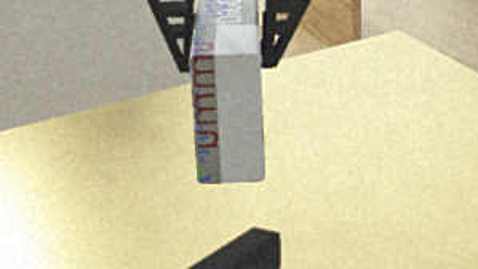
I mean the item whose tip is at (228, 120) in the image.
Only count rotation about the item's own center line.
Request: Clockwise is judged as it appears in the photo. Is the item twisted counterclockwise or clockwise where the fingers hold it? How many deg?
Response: Counterclockwise, 4°

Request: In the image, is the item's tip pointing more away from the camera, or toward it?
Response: Toward
